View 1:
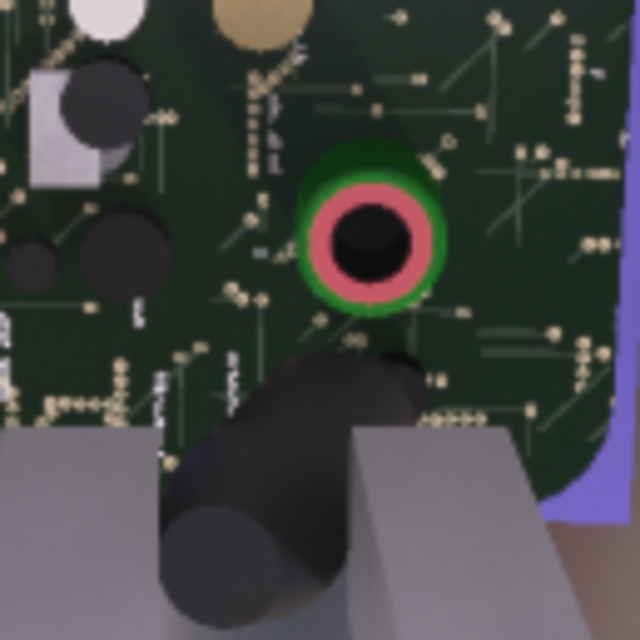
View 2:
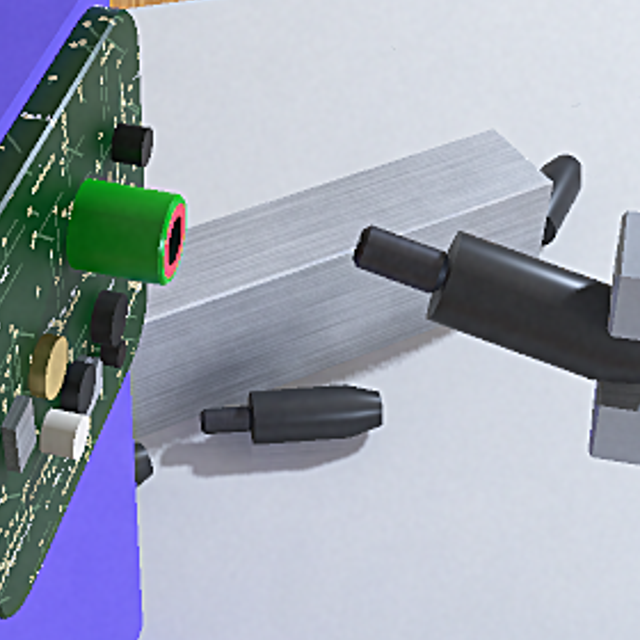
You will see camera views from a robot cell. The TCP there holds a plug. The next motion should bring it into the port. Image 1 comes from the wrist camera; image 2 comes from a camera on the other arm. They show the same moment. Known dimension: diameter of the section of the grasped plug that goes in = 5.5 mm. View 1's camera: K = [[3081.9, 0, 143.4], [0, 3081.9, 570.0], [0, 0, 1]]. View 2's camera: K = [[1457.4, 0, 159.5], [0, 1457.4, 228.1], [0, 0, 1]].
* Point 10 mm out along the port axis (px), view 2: (254, 255)
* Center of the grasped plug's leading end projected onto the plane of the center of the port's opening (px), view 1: (366, 315)
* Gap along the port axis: 22 mm
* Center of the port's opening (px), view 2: (174, 240)
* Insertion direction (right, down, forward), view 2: [-0.96, -0.17, 0.24]
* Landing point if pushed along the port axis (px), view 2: (187, 213)
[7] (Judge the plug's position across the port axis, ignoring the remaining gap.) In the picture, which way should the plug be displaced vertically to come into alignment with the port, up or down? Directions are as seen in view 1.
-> Up
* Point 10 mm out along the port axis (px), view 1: (372, 274)
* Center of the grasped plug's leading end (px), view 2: (357, 243)
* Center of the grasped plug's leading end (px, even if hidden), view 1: (369, 391)
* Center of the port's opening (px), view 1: (370, 243)
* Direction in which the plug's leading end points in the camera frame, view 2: [-0.94, -0.34, 0.08]
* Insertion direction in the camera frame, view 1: [0.06, -0.32, 0.94]
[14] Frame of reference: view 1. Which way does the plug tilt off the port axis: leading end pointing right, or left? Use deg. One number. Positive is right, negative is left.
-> 14
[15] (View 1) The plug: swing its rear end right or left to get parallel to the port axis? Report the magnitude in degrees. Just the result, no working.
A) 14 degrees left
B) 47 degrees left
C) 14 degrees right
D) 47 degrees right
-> C
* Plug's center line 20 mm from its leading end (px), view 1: (299, 474)
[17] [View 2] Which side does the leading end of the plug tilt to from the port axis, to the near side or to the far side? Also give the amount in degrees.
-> 9 degrees to the near side
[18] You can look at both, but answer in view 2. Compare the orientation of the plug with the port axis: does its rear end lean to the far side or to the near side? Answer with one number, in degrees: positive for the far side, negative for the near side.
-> 9
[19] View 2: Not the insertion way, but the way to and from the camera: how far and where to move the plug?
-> 4 mm closer to the camera
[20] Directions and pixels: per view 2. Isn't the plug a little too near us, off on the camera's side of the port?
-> No
